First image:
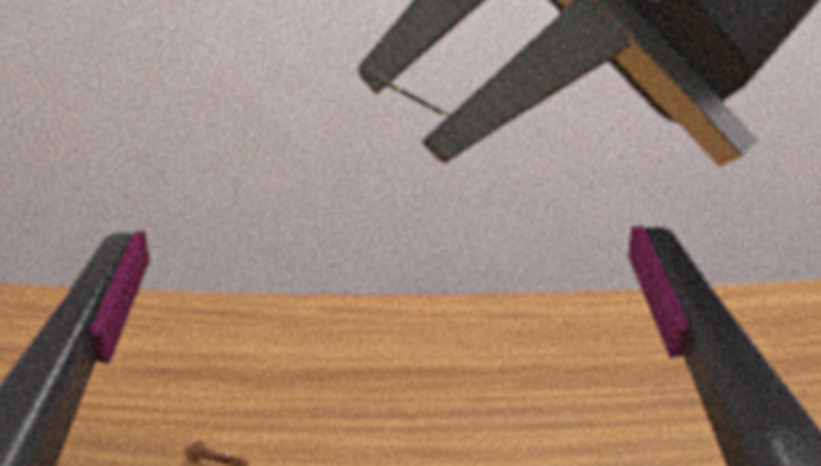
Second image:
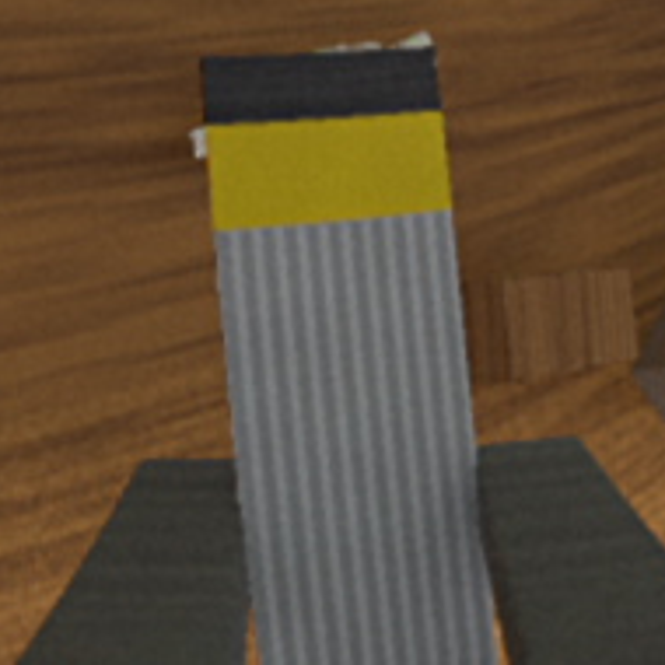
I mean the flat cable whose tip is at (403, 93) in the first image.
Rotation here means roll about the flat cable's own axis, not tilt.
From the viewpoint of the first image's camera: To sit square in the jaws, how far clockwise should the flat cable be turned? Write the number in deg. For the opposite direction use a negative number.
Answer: 18.4

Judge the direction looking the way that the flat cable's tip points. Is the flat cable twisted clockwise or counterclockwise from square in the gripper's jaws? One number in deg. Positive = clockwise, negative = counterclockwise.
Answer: 18.4

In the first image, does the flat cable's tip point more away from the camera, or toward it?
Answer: toward
